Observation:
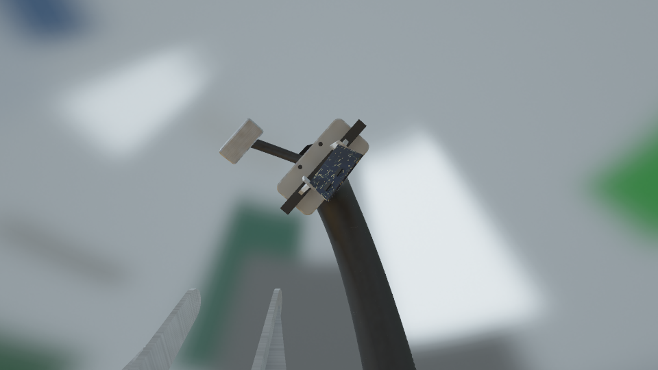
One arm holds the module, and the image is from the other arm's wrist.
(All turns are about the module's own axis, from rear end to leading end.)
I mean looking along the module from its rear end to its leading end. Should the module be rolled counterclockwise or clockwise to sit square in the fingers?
Counterclockwise
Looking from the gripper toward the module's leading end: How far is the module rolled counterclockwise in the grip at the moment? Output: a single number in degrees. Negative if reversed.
-5
